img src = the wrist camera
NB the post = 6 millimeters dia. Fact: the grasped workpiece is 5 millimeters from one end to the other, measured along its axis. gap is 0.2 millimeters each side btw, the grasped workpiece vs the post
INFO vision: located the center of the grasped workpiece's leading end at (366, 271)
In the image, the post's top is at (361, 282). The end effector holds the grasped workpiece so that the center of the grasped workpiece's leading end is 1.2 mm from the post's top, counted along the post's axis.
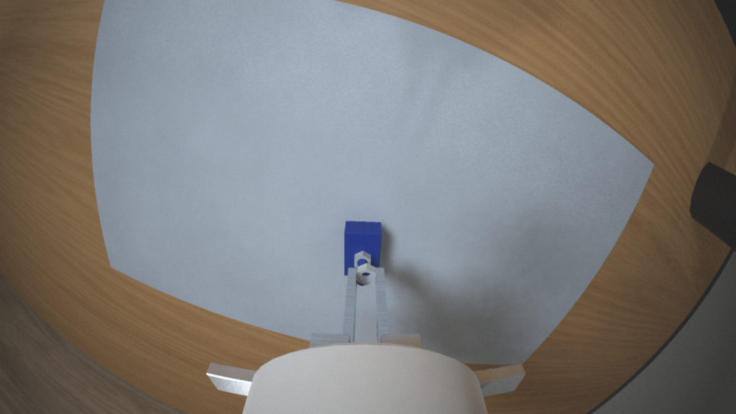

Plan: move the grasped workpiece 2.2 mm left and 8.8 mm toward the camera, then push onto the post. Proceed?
No. That move goes the wrong way. Move the grasped workpiece 2.2 mm left and 8.8 mm away from the camera. Then slide it straight on.

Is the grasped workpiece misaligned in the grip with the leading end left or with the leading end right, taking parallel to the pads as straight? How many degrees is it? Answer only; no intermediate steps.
0 degrees

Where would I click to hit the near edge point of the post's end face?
(362, 278)

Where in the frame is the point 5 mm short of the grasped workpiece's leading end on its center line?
(366, 277)

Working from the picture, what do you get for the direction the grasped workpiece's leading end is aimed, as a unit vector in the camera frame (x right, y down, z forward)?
[0.00, -0.43, 0.90]

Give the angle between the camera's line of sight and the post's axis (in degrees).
40 degrees

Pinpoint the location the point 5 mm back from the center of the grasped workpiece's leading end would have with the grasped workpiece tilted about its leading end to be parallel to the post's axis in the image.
(366, 277)

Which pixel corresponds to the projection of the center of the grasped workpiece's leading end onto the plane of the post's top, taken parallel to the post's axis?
(366, 269)
